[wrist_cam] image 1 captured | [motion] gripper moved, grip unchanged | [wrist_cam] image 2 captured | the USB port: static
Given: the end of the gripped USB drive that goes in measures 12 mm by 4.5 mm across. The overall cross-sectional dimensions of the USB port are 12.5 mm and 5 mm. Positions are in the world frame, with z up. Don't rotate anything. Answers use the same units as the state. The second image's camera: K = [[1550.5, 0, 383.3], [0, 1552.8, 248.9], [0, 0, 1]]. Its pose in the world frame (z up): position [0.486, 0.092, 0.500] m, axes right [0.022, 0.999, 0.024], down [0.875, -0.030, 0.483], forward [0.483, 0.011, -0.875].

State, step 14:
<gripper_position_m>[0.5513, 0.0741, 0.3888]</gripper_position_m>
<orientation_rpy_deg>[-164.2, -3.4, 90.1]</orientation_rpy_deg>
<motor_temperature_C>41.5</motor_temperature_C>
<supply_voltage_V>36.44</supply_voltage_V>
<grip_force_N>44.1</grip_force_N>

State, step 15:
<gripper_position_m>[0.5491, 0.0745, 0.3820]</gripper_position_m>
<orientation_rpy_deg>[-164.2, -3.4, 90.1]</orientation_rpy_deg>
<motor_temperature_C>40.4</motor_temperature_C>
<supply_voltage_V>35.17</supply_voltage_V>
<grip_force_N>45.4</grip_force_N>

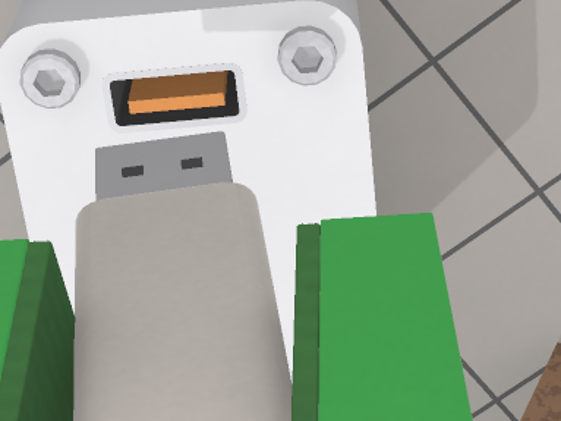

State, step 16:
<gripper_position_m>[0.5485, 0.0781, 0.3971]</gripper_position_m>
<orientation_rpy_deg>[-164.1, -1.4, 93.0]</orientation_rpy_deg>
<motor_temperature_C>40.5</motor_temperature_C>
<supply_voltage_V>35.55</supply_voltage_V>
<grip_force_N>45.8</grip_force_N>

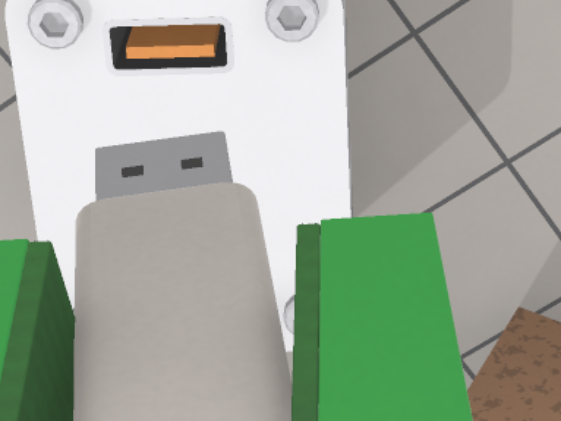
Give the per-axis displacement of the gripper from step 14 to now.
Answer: [-0.0028, 0.0040, 0.0083]
